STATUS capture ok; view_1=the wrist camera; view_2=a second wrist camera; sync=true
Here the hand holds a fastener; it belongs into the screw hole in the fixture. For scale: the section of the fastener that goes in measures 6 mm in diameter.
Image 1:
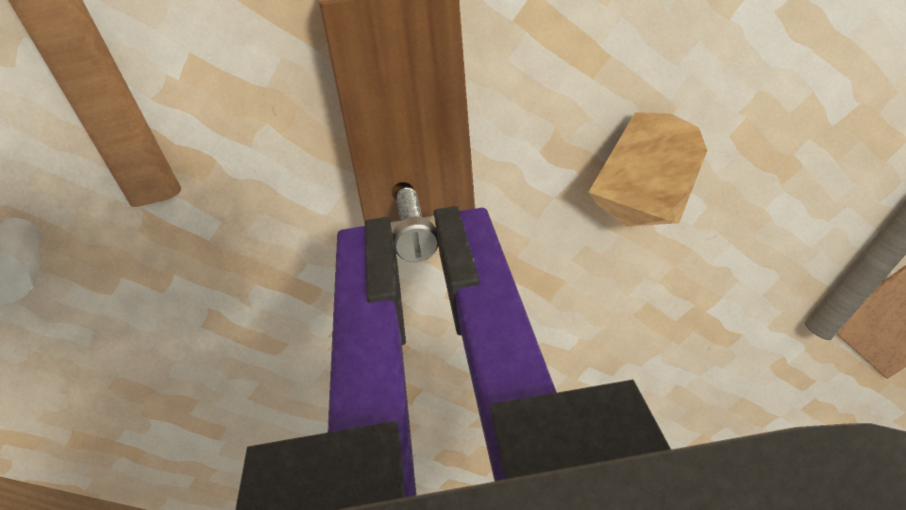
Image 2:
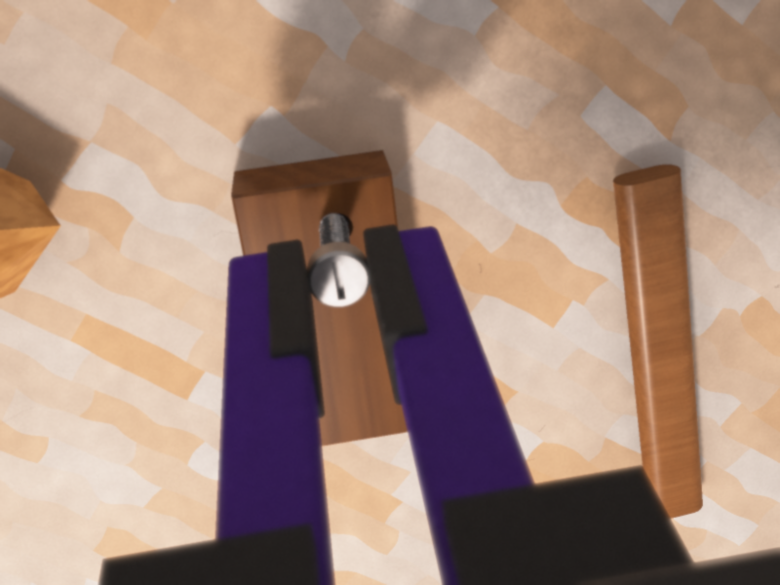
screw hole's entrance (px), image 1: (402, 191)
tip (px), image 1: (406, 196)
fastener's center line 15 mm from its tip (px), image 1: (412, 224)
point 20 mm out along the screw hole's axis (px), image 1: (408, 232)
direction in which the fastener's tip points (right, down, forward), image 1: [-0.16, -0.57, 0.81]
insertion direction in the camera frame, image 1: [-0.14, -0.60, 0.79]
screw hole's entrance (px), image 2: (337, 227)
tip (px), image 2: (333, 226)
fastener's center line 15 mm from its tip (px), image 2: (336, 257)
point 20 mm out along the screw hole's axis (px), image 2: (344, 267)
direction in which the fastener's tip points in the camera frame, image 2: [-0.10, -0.46, 0.88]
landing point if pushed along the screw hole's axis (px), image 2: (333, 224)
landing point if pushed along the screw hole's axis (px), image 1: (406, 194)
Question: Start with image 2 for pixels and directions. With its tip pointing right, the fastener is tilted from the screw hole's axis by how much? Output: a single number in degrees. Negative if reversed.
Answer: 1
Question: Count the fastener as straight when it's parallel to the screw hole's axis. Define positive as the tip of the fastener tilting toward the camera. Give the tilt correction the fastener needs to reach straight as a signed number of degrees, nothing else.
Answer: -2
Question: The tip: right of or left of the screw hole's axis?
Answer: left
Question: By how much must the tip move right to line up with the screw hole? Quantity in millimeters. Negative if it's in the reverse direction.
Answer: 0.8
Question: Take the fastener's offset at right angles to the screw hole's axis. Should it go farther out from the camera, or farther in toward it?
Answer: Farther out from the camera, 1.0 mm.
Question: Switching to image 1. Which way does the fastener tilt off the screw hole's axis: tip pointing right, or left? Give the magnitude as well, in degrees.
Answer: left, 1 degree
